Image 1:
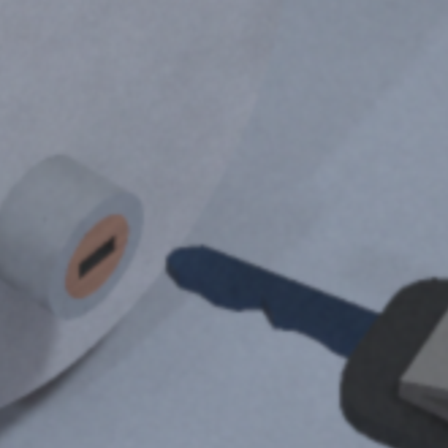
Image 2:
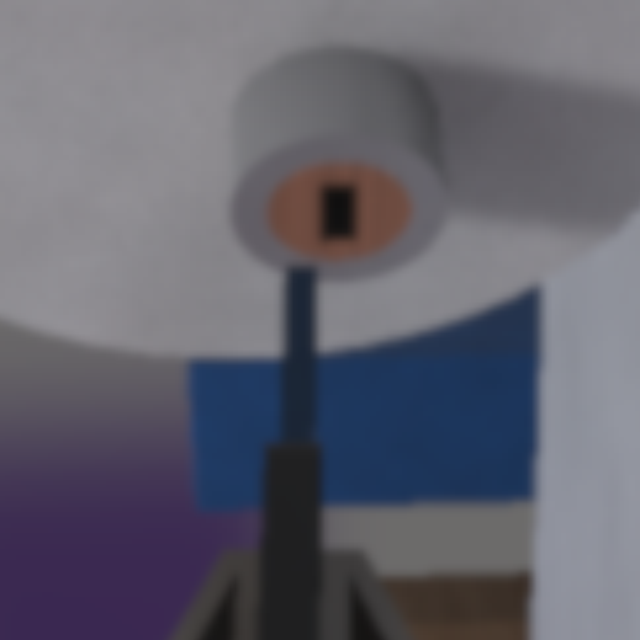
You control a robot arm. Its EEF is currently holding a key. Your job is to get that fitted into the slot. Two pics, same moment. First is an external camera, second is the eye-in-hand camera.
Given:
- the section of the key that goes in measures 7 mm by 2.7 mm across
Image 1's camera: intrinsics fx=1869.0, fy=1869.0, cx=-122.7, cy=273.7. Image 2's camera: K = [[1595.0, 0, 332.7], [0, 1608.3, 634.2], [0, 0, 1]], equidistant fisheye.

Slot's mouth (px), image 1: [97, 256]
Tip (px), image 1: [169, 260]
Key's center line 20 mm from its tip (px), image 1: [308, 314]
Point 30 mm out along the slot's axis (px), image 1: [277, 367]
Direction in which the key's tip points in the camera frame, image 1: [-0.80, -0.35, 0.48]
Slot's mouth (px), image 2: [339, 212]
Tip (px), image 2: [302, 274]
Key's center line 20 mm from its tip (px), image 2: [298, 446]
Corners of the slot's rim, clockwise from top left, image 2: [320, 183], [358, 182], [356, 240], [321, 241]
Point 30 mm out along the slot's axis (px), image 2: [354, 495]
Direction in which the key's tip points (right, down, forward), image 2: [0.00, -0.80, 0.60]
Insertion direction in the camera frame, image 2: [-0.04, -0.89, 0.46]
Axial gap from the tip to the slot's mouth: 9.9 mm
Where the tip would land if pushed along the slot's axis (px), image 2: [299, 189]
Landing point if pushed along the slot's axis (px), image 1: [112, 226]

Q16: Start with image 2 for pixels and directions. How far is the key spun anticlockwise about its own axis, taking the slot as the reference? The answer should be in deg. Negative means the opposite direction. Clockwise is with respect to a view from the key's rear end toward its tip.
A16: 0.0

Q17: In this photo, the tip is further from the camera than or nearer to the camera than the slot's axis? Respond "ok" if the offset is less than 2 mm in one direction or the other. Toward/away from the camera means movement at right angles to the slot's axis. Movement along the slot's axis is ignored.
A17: Nearer

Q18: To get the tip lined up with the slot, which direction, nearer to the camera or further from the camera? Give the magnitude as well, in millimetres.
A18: 3.2 mm further

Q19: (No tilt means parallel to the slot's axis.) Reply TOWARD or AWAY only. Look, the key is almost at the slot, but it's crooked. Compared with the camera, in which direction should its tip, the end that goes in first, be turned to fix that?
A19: TOWARD

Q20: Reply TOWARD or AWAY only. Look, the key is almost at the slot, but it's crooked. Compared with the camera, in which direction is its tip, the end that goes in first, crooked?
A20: AWAY

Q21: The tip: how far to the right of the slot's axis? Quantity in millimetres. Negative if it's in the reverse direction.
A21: -3.4

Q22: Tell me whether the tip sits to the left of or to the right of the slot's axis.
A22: Left

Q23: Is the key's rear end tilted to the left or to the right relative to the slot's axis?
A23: Left

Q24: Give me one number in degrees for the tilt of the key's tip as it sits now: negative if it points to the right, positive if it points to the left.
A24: -1.9°
